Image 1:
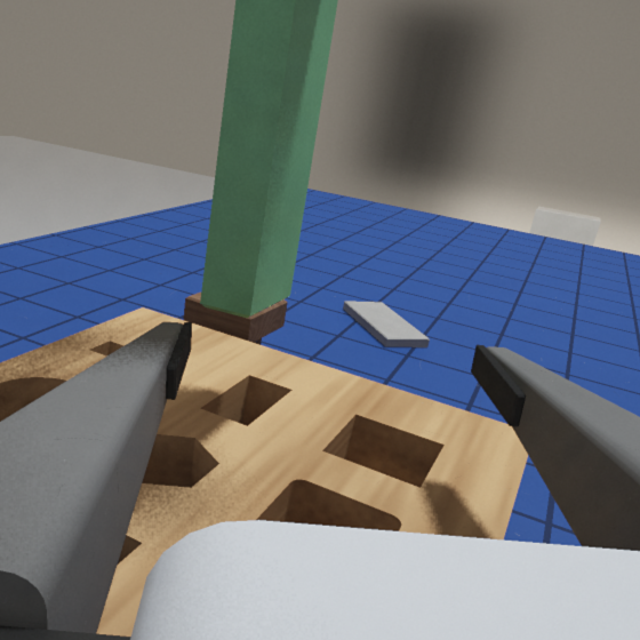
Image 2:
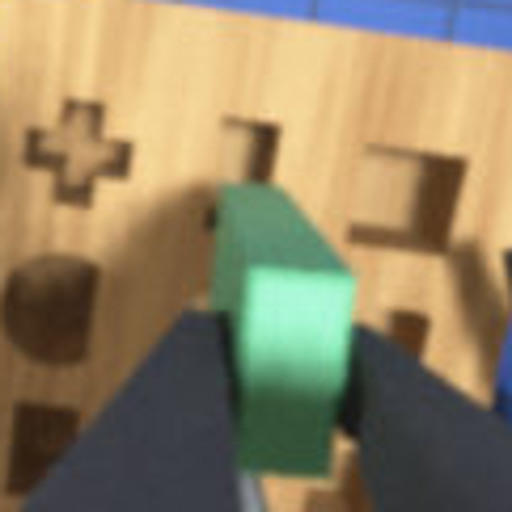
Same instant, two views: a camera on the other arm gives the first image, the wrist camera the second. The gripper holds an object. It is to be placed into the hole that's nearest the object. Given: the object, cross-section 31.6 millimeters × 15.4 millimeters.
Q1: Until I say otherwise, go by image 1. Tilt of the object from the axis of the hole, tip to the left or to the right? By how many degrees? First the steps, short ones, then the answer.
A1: Tip at [247, 302]
50 mm back along its center line: [271, 127]
If it were straight, that would be at [270, 127]
The difference has a component of 1.3 px to the right
At about 3.69 px/mm, that's 1.3 / 3.69 = 0.4 mm
Its tail end leans asin(0.4 / 50) = 0° that way
Answer: 0°

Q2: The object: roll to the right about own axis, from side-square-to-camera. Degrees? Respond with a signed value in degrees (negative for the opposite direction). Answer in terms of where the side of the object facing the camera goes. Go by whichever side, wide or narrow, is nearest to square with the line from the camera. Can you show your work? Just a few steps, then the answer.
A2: Across its tip, its midline runs from [227, 298] to [267, 307]
Square to the camera, that would run from [225, 299] to [268, 306]
So it's rolled about 22° to the left
Answer: -22

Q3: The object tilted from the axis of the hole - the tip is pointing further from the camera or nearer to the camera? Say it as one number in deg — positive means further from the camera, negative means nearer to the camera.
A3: -4

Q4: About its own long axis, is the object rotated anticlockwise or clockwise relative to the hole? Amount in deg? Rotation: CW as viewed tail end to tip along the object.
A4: 4° anticlockwise

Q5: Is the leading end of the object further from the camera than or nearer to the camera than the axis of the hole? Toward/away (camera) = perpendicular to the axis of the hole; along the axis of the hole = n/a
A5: Nearer

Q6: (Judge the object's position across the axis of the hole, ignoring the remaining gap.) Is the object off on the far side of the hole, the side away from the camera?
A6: No
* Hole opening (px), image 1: [248, 398]
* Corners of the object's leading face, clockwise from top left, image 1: [205, 307], [247, 289], [284, 298], [247, 318]
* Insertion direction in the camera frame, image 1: [-0.12, 0.92, 0.38]
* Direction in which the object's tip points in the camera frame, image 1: [-0.13, 0.94, 0.32]
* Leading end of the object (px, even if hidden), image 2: [245, 244]
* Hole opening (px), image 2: [242, 178]
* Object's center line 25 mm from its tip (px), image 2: [251, 261]
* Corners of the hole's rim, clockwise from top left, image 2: [222, 115], [282, 124], [262, 238], [203, 230]
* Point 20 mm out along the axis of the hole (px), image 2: [247, 190]
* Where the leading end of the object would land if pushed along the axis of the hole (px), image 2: [237, 216]
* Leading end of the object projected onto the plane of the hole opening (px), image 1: [232, 411]

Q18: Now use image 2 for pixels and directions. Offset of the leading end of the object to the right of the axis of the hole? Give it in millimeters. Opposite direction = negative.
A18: -1.2
